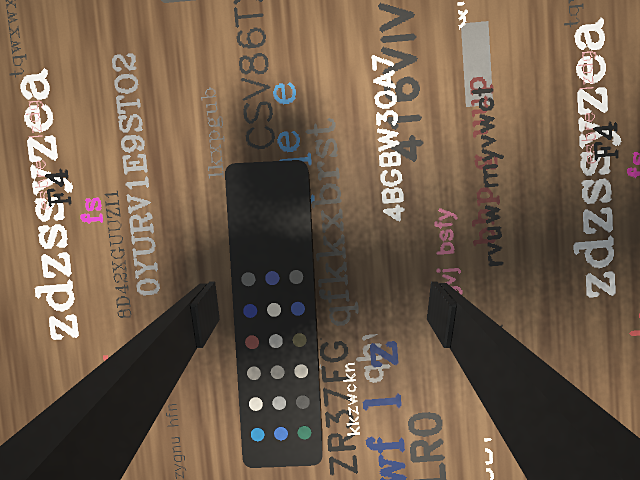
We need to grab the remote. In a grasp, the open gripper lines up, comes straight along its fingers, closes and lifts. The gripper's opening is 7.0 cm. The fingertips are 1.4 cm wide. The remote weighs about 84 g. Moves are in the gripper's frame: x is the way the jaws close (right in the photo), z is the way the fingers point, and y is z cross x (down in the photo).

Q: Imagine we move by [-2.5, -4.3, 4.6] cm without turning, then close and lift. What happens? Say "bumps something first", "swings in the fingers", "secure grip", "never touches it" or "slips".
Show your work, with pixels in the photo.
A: Open fingertips: [186, 162] and [346, 161]
Their height above the table: 3.4 cm
Way in: clear.
Between the pads: nothing. They close 1.6 cm short of it.
Answer: never touches it
